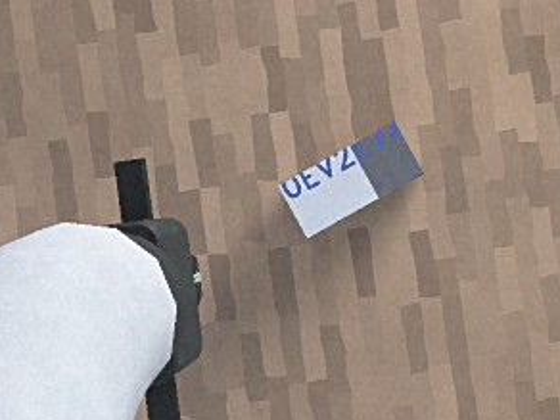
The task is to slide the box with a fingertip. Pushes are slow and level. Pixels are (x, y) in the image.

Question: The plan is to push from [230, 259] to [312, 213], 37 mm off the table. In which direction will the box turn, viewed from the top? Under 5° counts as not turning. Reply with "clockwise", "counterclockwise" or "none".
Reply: none
